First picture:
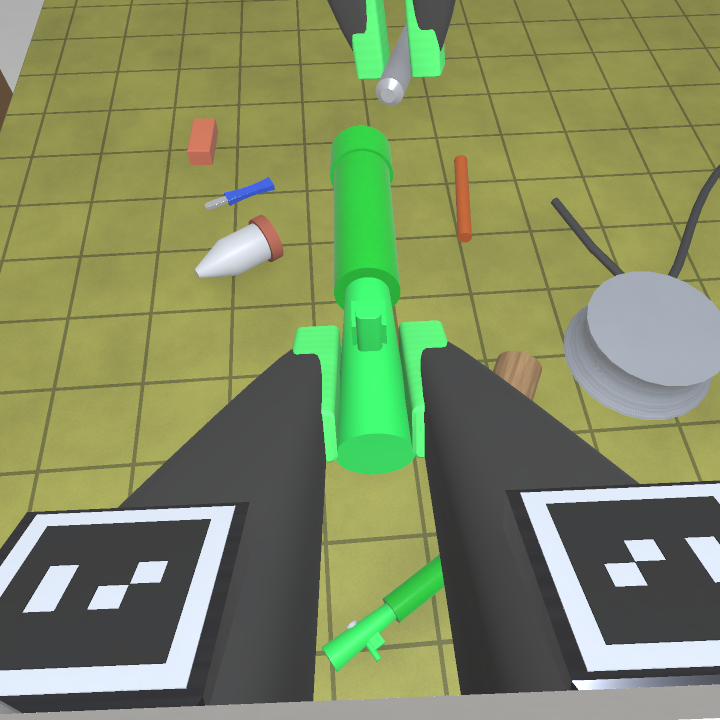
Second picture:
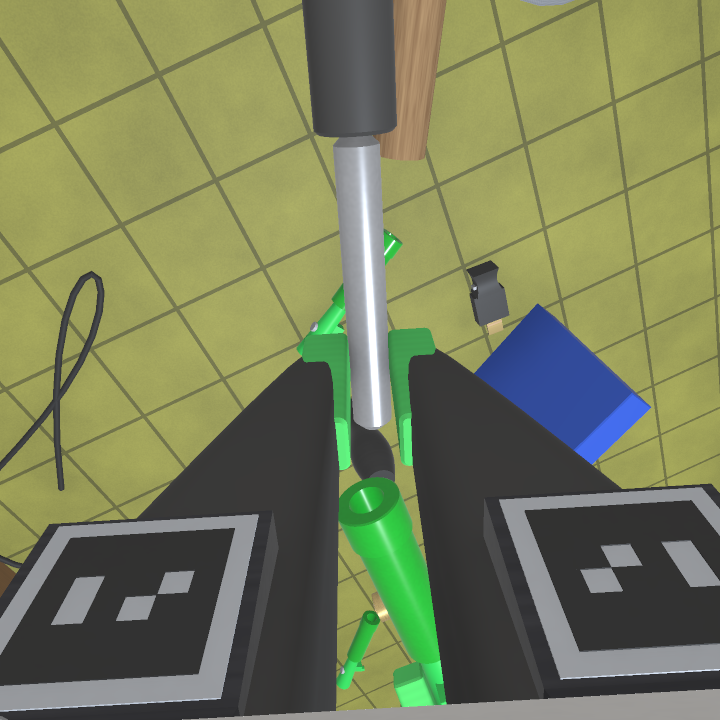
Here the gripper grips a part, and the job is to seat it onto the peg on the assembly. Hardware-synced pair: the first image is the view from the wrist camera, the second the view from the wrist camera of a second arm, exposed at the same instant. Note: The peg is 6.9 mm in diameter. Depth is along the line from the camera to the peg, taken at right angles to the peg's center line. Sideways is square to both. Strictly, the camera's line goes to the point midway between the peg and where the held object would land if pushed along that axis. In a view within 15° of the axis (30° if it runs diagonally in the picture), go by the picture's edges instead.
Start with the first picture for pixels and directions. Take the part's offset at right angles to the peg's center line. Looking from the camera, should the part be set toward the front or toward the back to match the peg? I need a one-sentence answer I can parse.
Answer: It should be set toward the front.
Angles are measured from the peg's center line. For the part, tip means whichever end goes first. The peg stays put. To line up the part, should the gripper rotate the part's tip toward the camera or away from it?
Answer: Rotate the tip 7° toward the camera.
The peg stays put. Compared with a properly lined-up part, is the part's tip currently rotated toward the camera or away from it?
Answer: The tip is rotated 7° away from the camera.
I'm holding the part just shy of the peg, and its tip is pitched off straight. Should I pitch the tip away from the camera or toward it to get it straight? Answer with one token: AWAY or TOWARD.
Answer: TOWARD
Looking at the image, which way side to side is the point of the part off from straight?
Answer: Left
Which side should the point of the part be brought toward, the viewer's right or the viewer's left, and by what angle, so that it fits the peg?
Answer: The viewer's right, 15°
